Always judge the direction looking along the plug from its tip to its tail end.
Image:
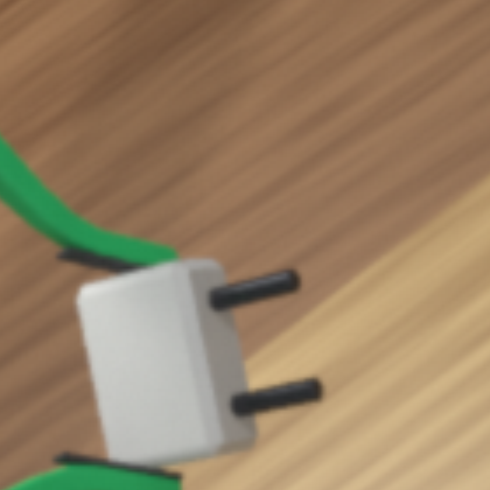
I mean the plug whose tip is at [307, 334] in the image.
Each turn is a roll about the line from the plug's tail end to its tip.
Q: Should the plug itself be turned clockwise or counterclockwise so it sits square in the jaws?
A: Clockwise
